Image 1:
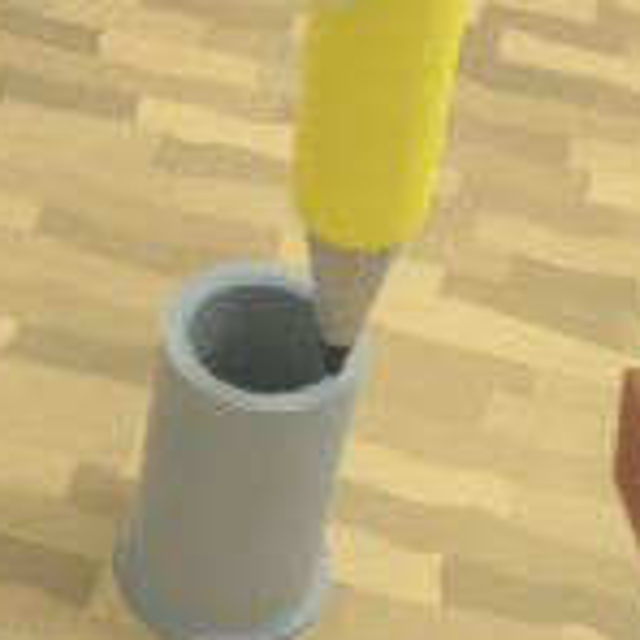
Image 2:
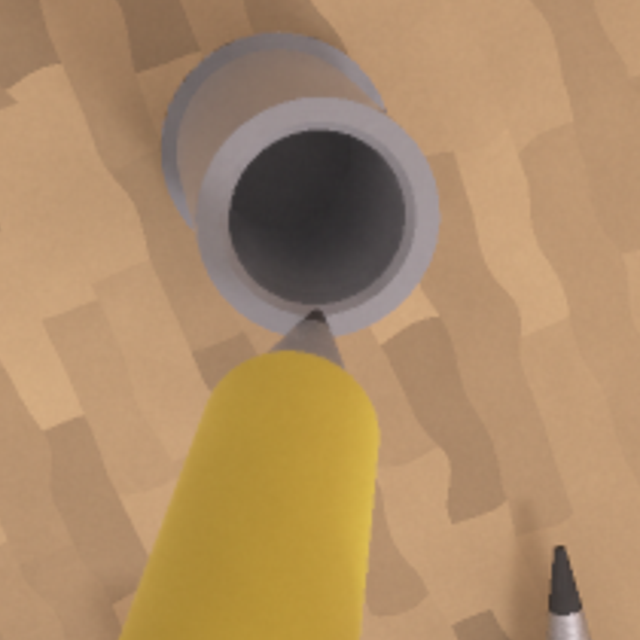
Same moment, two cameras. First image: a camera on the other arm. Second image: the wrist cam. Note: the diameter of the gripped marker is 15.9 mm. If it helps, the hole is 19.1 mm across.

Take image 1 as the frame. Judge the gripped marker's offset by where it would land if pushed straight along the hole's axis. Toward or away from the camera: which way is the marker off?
Toward the camera

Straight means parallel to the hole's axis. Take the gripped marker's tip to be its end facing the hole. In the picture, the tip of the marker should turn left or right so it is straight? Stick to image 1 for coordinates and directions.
left

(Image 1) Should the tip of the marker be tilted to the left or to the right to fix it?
The tip should be tilted to the left.

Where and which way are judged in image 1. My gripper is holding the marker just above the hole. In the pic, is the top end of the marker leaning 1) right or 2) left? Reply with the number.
2

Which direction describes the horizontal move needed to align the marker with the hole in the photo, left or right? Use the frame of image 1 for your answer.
Left

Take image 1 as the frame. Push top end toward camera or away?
away
